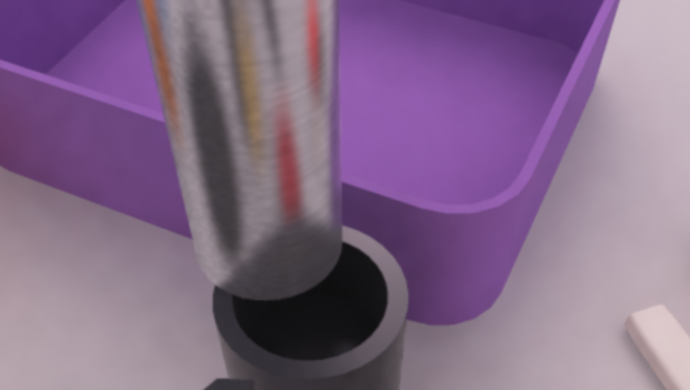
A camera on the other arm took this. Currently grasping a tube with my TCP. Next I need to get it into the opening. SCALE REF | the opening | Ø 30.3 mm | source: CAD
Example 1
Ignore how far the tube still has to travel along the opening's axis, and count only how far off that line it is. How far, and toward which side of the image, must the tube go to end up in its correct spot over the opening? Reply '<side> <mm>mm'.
right 7mm
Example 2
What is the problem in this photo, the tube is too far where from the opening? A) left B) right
A
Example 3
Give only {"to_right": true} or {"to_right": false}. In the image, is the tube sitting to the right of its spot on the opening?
{"to_right": false}
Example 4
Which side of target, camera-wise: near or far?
Far.
